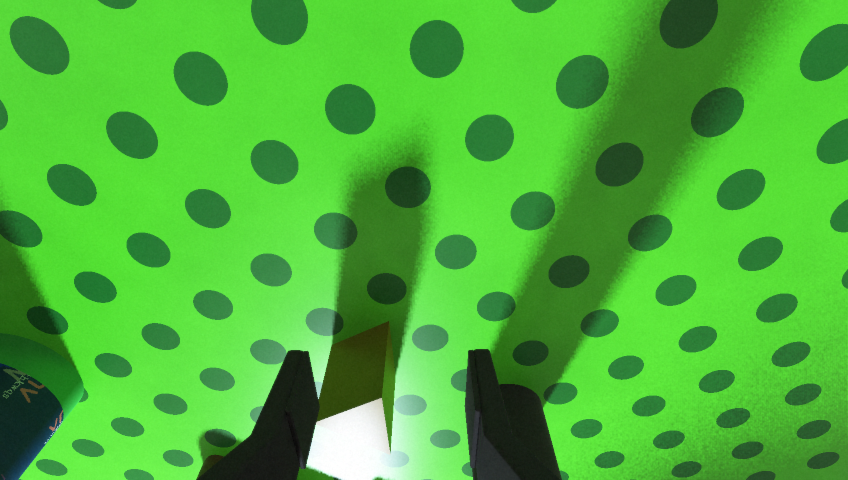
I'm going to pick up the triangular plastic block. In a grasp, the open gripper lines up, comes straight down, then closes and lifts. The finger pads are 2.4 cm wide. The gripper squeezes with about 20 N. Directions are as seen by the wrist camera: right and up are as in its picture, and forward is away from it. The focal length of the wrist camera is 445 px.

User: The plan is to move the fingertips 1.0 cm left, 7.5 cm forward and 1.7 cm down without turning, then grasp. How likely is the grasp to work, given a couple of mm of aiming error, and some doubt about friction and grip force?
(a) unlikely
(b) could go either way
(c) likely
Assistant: b
